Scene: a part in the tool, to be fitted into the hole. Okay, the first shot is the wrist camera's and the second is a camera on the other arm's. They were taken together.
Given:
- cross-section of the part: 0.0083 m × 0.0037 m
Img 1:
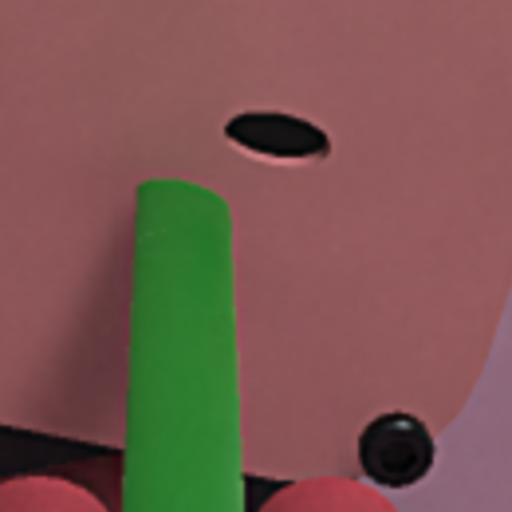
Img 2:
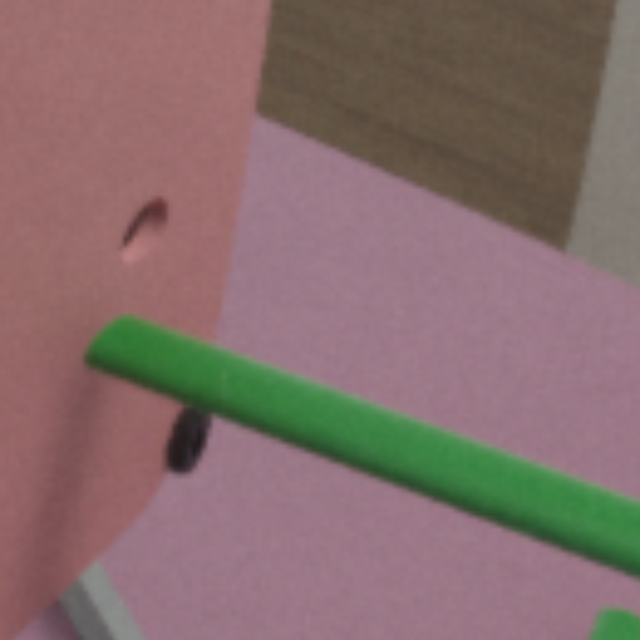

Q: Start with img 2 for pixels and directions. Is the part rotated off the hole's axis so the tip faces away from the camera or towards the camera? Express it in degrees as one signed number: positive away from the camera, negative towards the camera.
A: +5
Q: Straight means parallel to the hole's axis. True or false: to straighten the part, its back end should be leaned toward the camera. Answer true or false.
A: false
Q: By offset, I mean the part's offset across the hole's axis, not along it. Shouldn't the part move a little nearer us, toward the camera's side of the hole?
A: No
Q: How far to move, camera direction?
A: 3 mm away from the camera.
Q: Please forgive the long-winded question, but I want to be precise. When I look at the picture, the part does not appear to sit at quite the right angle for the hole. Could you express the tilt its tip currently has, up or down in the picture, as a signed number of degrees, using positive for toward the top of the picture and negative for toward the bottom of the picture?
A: +2°
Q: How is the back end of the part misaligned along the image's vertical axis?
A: Tilted down
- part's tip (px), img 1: (183, 201)
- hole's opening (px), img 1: (277, 139)
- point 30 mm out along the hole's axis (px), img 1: (328, 301)
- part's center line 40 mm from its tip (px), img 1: (183, 433)
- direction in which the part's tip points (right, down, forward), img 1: [0.00, -0.27, 0.96]
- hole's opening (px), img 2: (145, 230)
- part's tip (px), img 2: (111, 341)
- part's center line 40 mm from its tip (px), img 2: (603, 526)
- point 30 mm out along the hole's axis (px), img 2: (511, 338)
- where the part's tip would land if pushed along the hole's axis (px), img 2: (98, 337)
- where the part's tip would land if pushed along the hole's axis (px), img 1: (182, 196)
